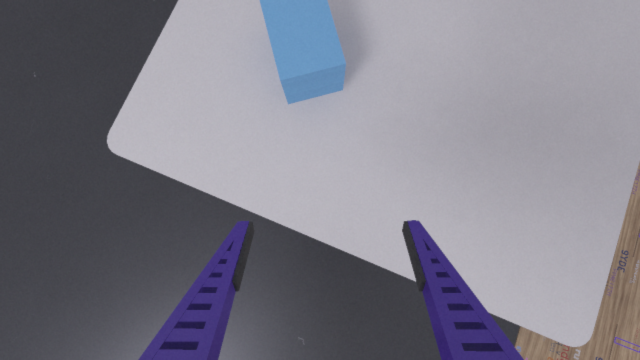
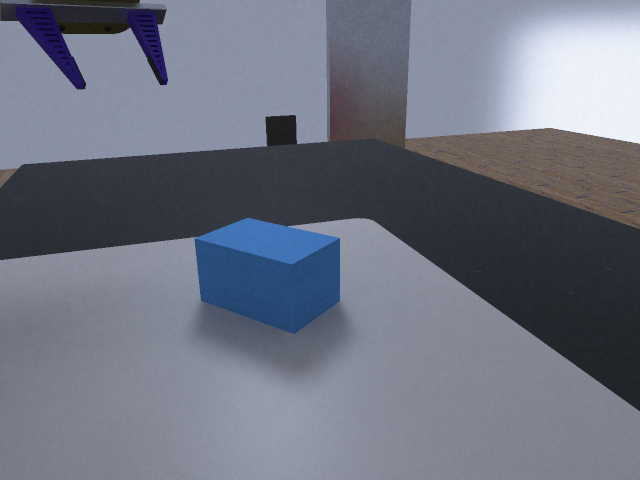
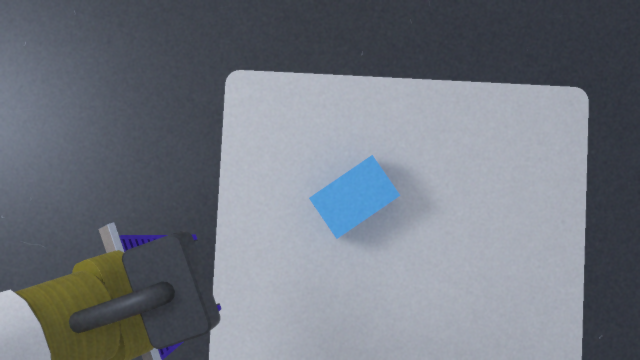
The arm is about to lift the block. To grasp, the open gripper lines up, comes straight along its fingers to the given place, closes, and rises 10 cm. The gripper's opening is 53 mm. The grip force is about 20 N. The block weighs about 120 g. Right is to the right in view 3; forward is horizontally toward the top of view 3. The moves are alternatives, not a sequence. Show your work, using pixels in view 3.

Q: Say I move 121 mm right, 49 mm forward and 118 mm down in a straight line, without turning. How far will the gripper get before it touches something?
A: Path of the gripper's tip: (207, 272) to (349, 213)
Height above the table: 123 mm to 5 mm
After 129 mm, a finger hits the block at (309, 197).
Answer: About 129 mm

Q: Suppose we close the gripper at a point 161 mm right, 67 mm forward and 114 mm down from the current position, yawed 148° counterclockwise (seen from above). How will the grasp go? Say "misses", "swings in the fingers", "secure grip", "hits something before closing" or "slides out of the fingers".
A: Open fingertips: (385, 220) and (396, 168)
Their height above the table: 9 mm
Way in: clear.
The fingers overlap it by 10 mm from their tips.
They meet a corner or a slope.
That's too steep for friction to hold.
Answer: slides out of the fingers

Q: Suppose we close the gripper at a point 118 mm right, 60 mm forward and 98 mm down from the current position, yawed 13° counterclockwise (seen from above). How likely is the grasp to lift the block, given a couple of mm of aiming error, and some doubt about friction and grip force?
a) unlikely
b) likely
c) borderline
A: Open fingertips: (332, 177) and (362, 224)
Their height above the table: 25 mm
Way in: clear.
The fingers overlap it by 25 mm from their tips.
Width at the pads: 46 mm
Once gripped, the pads press on it head-on.
Weight: about 120 g
Center of mass: (353, 197)
The pads can hold that.
Answer: b

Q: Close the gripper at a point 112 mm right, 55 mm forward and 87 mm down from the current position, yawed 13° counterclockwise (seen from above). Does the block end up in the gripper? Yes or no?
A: Open fingertips: (326, 182) and (357, 230)
Their height above the table: 36 mm
Way in: clear.
The fingers overlap it by 9 mm from their tips.
Width at the pads: 45 mm
Once gripped, the pads press on it head-on.
Weight: about 120 g
Center of mass: (353, 197)
The pads can hold that.
Answer: Yes

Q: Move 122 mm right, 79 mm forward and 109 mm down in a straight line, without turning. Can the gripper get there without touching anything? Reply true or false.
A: Path of the gripper's tip: (207, 272) to (351, 182)
Height above the table: 123 mm to 14 mm
After 136 mm, a finger hits the block at (329, 228).
Answer: false
